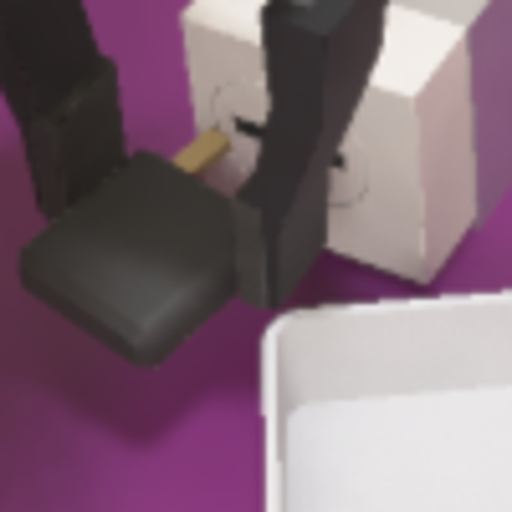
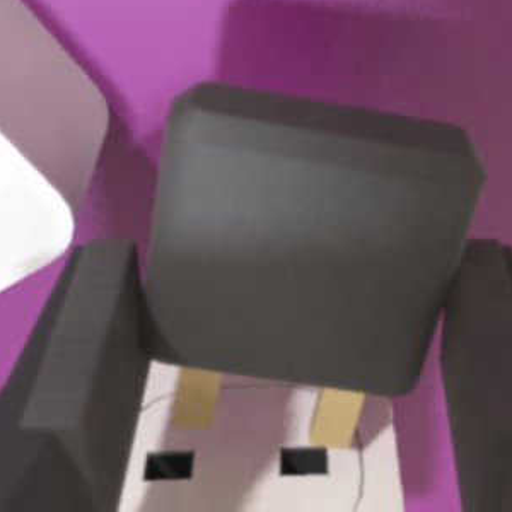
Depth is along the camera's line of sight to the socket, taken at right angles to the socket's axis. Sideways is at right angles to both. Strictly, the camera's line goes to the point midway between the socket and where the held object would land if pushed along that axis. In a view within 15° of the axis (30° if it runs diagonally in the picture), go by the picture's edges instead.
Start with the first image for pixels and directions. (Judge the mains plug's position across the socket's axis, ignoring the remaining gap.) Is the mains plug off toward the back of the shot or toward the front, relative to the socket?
Toward the back
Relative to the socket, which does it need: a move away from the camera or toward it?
toward
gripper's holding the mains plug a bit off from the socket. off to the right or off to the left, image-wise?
to the left
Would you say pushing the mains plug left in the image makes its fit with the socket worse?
Yes
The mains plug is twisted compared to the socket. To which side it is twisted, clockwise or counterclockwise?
Clockwise
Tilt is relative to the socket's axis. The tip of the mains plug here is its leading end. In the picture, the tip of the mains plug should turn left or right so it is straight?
left
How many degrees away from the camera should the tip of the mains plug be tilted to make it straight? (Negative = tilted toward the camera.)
7°
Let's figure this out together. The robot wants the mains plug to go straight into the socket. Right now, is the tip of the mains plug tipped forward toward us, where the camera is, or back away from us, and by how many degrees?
Forward toward us, 7 degrees.
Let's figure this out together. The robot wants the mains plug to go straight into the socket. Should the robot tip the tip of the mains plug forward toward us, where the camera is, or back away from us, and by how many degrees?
Back away from us, 7 degrees.
